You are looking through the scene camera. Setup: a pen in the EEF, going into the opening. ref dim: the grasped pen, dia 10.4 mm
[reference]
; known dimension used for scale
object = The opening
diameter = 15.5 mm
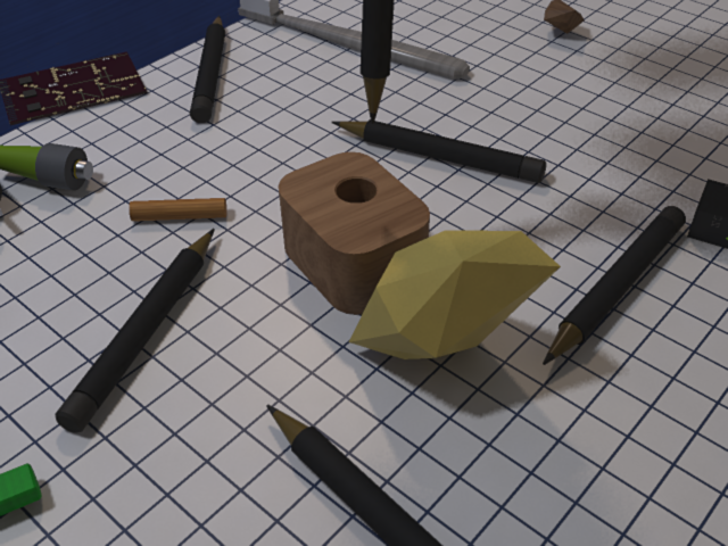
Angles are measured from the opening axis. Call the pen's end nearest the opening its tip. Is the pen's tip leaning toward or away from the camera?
It's leaning toward the camera.

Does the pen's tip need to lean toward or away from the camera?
It needs to lean away from the camera.

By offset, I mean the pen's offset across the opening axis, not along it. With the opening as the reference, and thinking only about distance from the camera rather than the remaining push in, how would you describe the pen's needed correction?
Closer to the camera

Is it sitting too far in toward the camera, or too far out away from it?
Too far out away from it

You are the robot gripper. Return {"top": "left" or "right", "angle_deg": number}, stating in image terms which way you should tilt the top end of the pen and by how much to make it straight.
{"top": "left", "angle_deg": 3}

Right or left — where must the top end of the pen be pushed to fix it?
It must be pushed to the left.

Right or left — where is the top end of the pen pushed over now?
It is pushed over to the right.

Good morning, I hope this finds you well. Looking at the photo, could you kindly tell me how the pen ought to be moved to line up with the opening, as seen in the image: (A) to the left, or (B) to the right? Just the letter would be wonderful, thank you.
A

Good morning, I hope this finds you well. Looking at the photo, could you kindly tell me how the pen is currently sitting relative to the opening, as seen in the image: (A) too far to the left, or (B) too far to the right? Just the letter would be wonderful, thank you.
B
